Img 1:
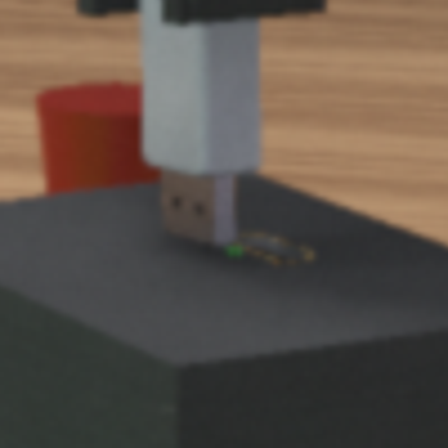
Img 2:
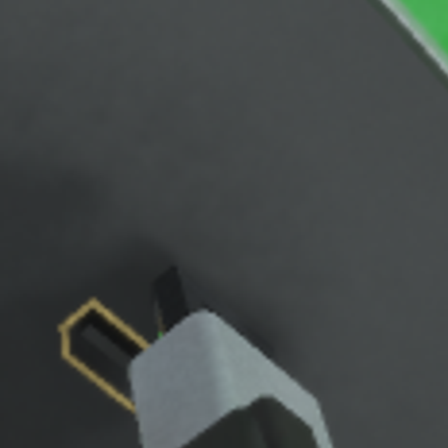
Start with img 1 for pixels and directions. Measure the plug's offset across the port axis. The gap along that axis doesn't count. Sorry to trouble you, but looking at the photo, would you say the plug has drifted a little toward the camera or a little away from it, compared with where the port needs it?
toward
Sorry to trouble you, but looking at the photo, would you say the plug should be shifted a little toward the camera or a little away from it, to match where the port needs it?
away
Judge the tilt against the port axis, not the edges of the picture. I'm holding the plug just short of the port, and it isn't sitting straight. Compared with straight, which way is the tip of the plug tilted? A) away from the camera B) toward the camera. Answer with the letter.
B
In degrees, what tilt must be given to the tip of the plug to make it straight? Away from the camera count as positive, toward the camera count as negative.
+3°
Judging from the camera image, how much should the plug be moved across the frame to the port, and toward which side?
8.5 mm toward the right
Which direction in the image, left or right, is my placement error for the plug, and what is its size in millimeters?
Left, 8.5 mm
